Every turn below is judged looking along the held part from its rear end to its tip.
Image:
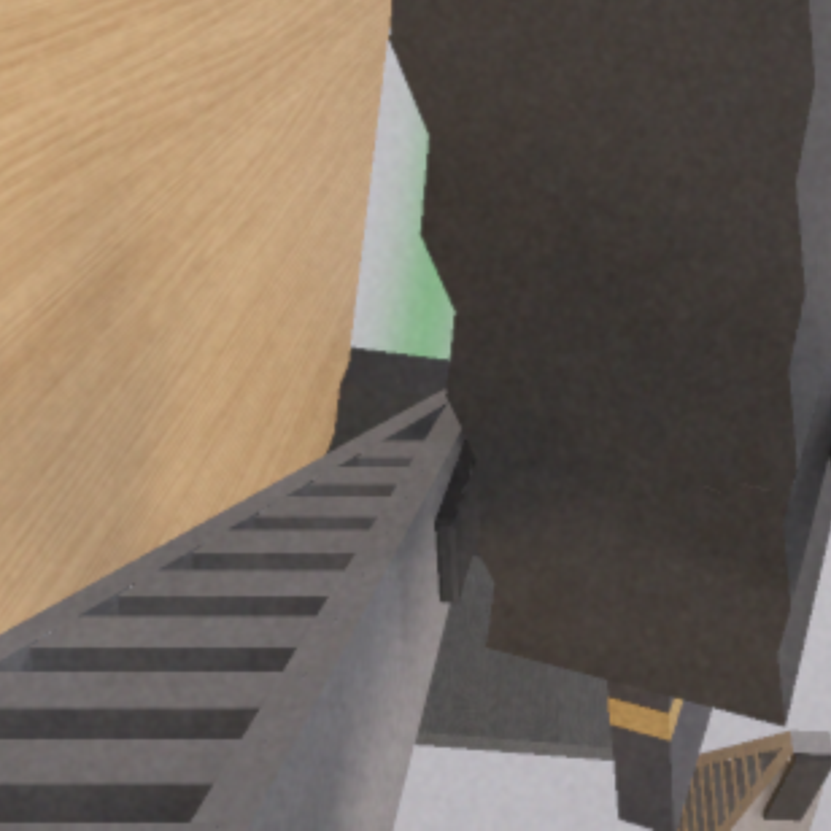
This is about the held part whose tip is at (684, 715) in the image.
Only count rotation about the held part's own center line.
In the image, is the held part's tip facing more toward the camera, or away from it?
away

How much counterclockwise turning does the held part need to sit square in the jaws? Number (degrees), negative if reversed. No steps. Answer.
17
